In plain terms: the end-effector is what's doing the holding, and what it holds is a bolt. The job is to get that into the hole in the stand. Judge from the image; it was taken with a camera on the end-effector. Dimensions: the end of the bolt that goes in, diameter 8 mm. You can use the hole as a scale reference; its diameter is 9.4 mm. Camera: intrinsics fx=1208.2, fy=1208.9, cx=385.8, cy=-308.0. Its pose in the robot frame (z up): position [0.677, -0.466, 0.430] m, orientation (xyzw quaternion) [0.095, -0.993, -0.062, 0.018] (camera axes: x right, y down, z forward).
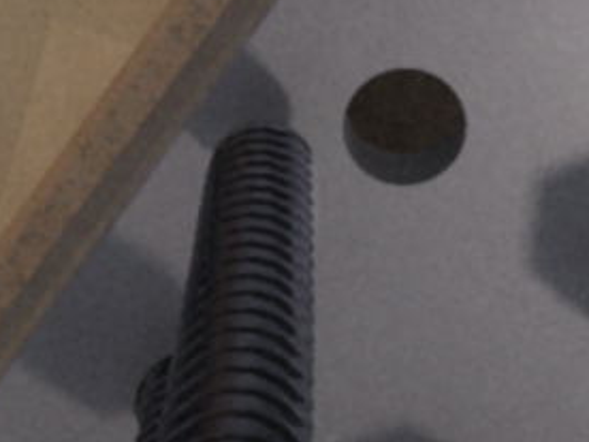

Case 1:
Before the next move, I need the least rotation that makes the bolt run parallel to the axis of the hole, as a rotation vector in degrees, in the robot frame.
[0, 2, 0]
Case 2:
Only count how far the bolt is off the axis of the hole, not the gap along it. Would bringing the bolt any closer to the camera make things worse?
No
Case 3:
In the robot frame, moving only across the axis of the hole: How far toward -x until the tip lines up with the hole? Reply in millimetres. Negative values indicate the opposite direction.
10.0
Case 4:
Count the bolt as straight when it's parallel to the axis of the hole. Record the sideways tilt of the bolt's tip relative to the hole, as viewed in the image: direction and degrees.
Left, 2°
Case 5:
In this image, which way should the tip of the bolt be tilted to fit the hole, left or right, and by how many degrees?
Right, 2 degrees
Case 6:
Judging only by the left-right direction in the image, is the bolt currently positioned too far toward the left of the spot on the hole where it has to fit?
Yes
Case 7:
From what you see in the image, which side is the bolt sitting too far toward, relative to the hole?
The left
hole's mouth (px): (404, 127)
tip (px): (262, 169)
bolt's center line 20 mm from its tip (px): (244, 358)
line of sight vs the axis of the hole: 27°
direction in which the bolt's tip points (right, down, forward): [-0.05, -0.13, 0.99]
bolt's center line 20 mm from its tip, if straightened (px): (234, 356)
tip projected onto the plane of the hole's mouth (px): (267, 139)
